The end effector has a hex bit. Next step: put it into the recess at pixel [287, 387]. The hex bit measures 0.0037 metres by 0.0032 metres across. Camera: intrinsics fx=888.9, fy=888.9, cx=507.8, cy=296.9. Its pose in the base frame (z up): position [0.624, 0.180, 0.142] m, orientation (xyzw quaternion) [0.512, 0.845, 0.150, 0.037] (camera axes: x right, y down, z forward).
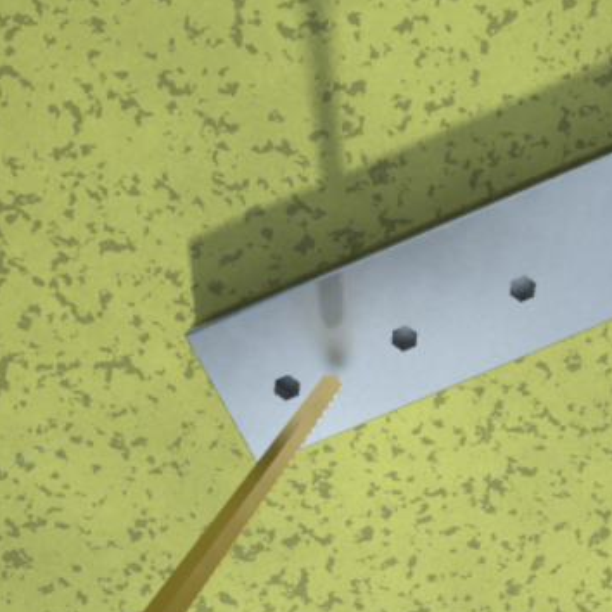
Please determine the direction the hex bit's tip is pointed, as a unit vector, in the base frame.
[-0.04, 0.15, -0.99]
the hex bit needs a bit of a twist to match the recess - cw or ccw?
ccw
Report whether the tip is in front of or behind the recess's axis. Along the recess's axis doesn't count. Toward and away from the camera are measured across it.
in front
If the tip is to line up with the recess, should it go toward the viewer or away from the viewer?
away
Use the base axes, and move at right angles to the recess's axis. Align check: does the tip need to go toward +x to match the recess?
yes
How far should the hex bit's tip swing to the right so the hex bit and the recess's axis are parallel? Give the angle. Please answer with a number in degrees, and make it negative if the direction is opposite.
-9
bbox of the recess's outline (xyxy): [274, 375, 300, 400]
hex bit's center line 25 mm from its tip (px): (280, 453)
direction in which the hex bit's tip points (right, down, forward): [0.06, -0.26, 0.96]
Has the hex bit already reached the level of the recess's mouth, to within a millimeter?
no
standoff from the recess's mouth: 4.9 mm
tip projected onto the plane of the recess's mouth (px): (334, 372)
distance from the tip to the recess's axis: 7.9 mm
